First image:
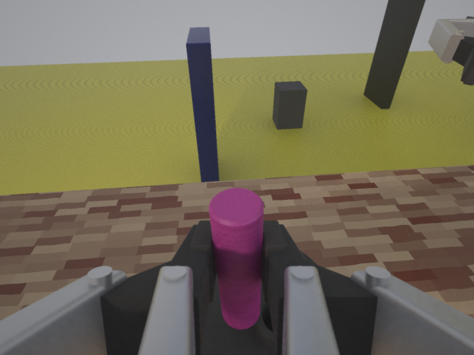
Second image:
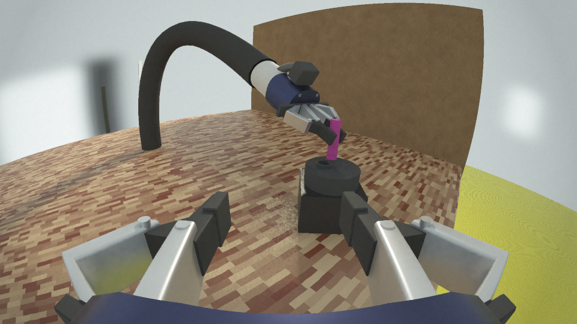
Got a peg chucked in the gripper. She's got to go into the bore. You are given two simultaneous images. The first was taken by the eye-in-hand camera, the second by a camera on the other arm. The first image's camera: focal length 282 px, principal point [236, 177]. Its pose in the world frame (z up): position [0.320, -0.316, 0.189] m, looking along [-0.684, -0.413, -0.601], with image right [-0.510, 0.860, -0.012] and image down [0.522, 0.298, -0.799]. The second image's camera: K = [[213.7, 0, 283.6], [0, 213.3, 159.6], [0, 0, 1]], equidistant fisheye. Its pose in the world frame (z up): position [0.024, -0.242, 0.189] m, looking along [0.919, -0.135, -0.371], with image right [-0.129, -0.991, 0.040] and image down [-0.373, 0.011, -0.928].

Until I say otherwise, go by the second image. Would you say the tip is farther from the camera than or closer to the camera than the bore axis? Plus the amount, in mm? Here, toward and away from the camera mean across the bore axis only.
12 mm farther
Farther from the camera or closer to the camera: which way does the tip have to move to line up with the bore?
Closer
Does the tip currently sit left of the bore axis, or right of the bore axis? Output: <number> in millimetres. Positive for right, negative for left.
9
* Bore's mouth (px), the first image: [281, 313]
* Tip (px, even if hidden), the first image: [241, 310]
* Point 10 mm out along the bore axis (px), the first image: [283, 299]
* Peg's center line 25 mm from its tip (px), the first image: [239, 270]
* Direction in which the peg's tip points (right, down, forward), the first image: [0.03, 0.79, 0.61]
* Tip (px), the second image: [331, 158]
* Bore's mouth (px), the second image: [323, 162]
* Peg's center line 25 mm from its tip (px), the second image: [333, 140]
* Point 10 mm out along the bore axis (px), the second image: [324, 155]
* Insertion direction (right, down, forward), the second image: [-0.04, 0.93, 0.37]
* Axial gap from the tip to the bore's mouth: 2 mm
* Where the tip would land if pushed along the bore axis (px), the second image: [331, 160]
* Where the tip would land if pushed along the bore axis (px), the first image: [241, 313]
